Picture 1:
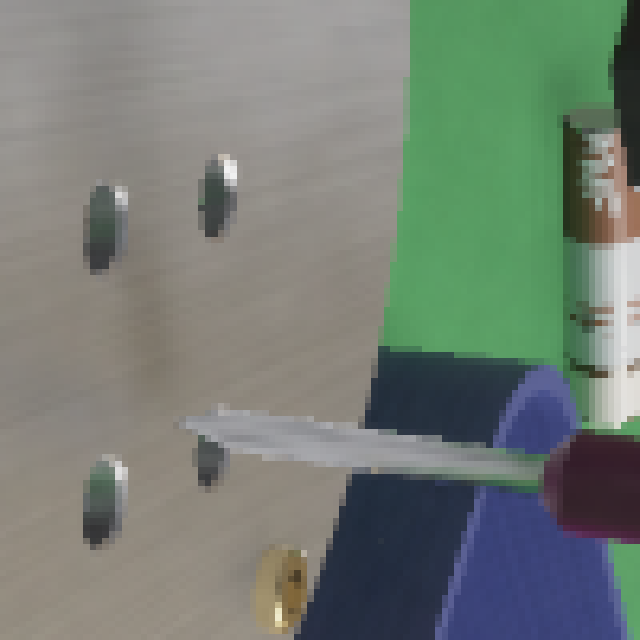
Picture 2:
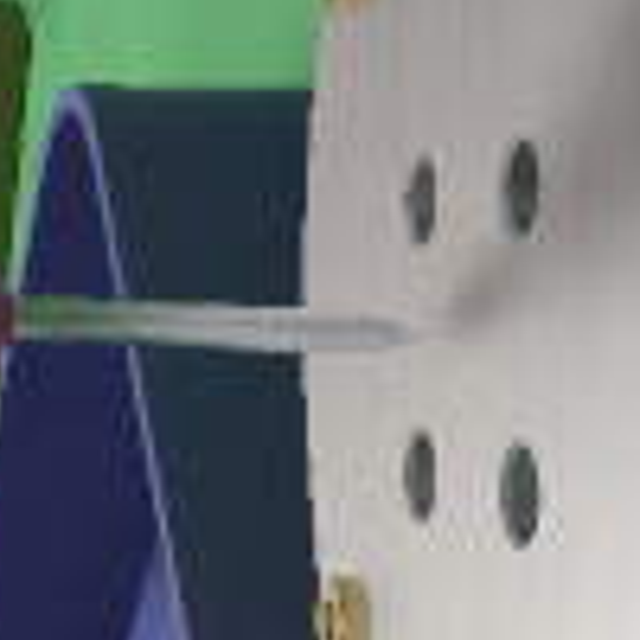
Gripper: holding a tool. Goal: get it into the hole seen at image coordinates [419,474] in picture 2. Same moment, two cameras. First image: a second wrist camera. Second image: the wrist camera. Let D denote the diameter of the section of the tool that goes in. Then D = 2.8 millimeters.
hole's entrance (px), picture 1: [214, 447]
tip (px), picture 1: [177, 421]
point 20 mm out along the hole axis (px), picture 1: [491, 475]
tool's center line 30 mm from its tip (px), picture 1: [613, 487]
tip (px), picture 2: [422, 335]
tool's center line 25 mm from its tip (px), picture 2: [20, 318]
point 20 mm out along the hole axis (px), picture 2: [106, 468]
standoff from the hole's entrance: 1.1 mm
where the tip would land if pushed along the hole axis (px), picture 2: [439, 335]
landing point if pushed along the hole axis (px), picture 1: [162, 419]
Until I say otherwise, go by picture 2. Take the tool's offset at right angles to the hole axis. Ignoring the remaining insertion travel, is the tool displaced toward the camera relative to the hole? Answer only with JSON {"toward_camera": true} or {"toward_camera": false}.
{"toward_camera": true}
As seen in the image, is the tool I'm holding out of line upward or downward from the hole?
upward
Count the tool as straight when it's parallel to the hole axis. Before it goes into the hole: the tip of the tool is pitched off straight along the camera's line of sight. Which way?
Toward the lens
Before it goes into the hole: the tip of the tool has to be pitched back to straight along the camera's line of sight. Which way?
Away from the lens
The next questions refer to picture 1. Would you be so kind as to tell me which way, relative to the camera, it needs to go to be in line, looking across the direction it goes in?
Away from the camera
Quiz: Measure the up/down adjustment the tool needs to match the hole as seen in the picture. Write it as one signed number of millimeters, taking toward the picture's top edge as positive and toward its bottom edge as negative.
-1.5 mm
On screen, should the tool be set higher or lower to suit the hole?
lower
